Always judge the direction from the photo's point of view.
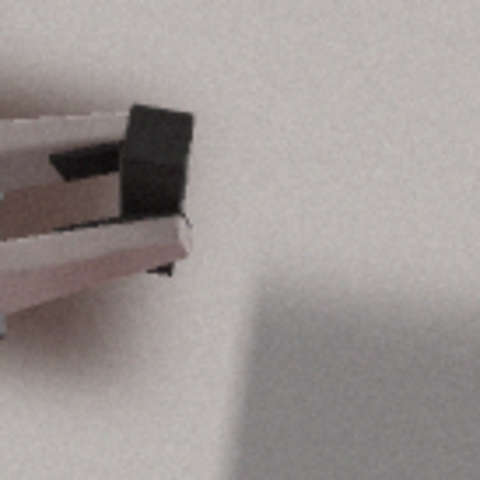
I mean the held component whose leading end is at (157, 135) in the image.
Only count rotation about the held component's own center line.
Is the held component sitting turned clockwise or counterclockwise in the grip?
Clockwise
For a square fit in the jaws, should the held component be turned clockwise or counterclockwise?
Counterclockwise
